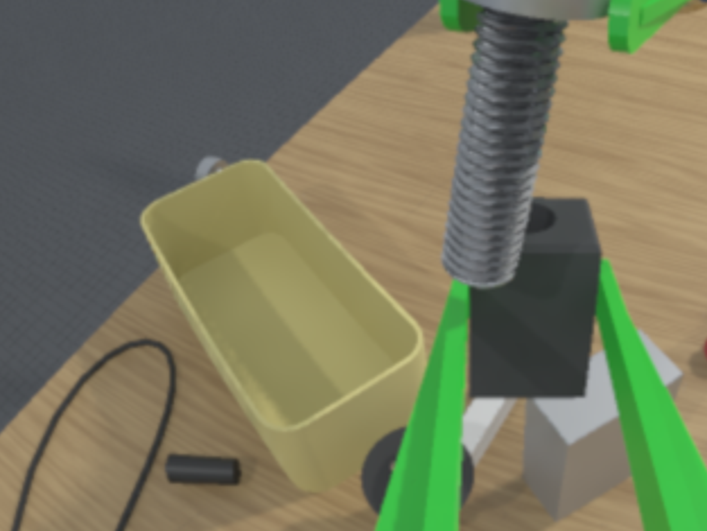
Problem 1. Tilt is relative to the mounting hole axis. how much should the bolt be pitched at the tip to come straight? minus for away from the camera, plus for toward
+5°

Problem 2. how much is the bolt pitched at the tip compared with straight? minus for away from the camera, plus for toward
-5°

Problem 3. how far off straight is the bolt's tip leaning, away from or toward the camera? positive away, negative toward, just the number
+5°

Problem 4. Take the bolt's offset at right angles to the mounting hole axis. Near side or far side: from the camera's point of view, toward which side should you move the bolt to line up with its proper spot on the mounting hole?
Far side

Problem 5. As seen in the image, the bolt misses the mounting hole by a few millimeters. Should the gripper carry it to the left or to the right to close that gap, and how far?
To the right, 9.4 mm

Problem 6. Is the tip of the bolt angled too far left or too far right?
Too far left
